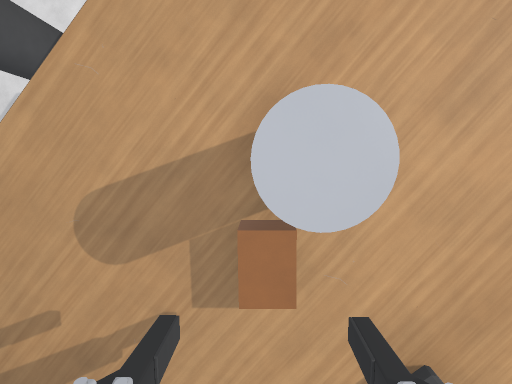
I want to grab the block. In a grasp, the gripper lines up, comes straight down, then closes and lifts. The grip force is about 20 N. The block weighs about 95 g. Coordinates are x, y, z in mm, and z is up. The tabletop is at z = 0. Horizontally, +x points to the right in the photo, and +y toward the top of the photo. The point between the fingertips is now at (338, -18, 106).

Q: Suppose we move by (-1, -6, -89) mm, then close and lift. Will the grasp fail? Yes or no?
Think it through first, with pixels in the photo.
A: Open fingertips: (208, 272) and (316, 273)
Their height above the table: 17 mm
Way in: clear.
The fingers overlap it by 19 mm from their tips.
Width at the pads: 45 mm
Once gripped, the pads press on it head-on.
Weight: about 95 g
Center of mass: (266, 261), 10 mm horizontally from the middle of where it's gripped
The pads can hold that.
Answer: No

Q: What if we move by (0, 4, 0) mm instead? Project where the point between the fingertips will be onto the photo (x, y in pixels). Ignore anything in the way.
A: (263, 320)

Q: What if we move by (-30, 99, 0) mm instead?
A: (204, 142)

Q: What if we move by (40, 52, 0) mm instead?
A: (341, 234)

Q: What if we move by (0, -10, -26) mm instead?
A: (262, 318)

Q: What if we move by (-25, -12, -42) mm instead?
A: (226, 308)

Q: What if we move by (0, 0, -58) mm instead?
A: (263, 281)
